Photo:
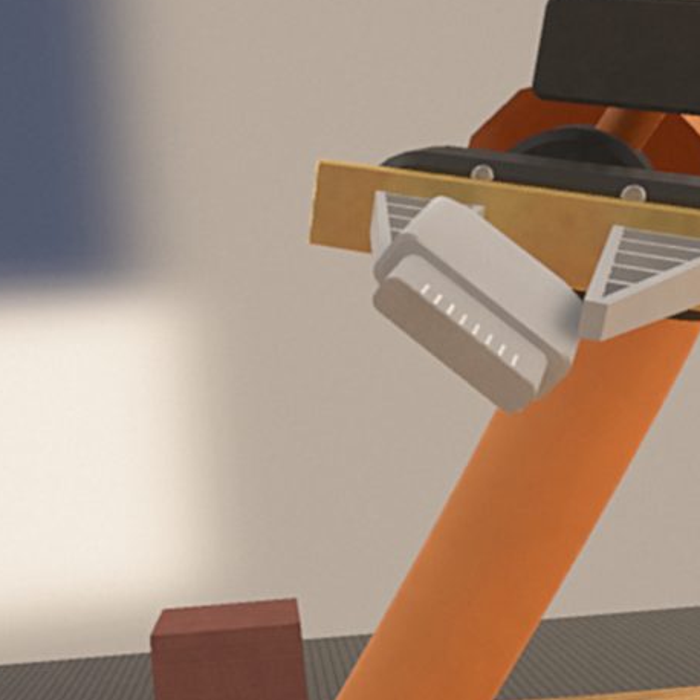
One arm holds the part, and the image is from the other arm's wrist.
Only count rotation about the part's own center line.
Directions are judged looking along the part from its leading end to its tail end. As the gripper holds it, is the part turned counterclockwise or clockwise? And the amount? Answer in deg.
30.5° clockwise
